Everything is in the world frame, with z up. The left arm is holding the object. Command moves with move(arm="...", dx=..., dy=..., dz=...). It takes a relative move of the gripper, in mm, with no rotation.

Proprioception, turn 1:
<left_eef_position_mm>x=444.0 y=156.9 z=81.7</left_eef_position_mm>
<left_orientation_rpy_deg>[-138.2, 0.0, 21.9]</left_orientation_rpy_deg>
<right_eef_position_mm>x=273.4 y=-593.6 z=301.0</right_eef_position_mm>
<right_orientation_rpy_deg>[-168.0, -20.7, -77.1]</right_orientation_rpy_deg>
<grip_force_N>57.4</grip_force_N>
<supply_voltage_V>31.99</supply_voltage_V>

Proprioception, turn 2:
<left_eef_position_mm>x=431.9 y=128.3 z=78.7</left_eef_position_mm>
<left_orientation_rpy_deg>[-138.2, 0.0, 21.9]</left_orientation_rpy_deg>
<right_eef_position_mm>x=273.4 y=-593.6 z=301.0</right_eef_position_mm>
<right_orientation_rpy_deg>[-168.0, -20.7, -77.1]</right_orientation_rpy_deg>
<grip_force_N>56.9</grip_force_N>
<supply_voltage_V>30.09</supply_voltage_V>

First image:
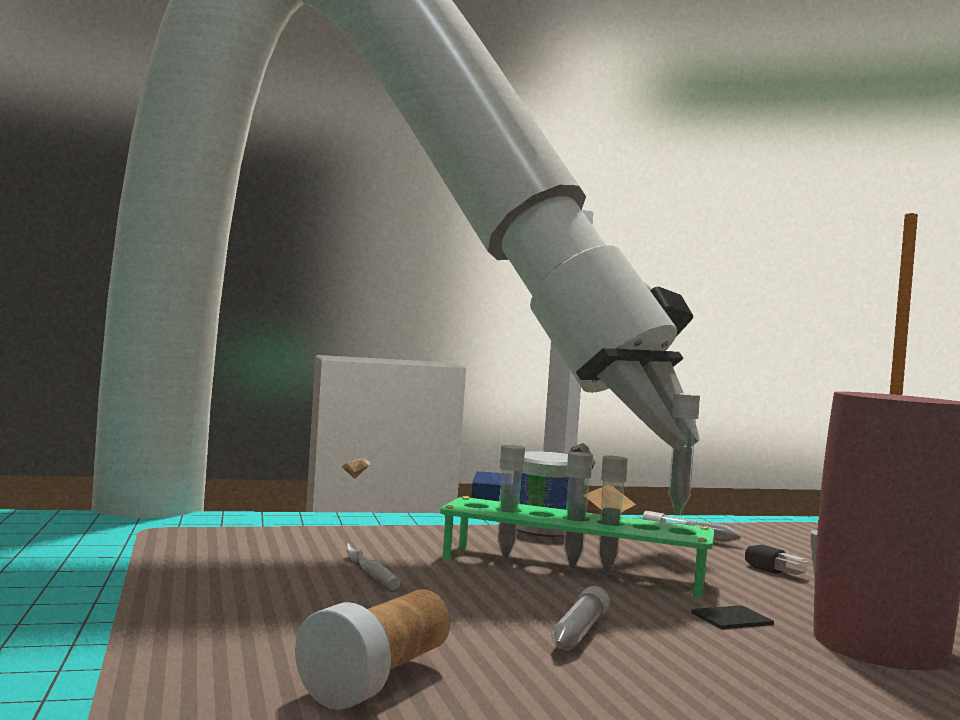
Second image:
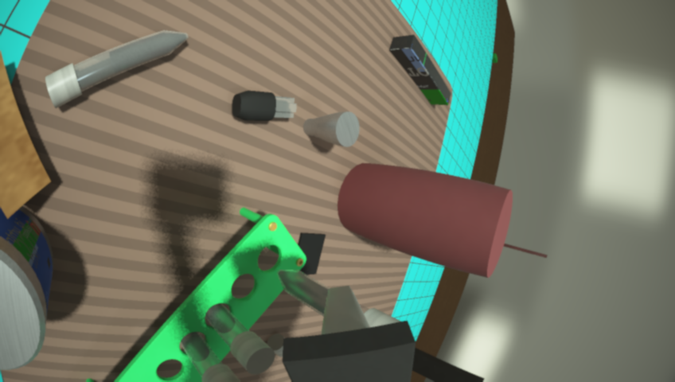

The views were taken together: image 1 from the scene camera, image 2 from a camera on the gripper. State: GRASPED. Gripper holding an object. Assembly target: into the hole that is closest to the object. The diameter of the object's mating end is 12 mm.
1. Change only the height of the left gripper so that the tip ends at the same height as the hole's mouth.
move(arm="left", dx=0.0, dy=0.0, dz=-10.0)

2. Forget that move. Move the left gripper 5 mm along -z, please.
move(arm="left", dx=0.0, dy=0.0, dz=-5.0)
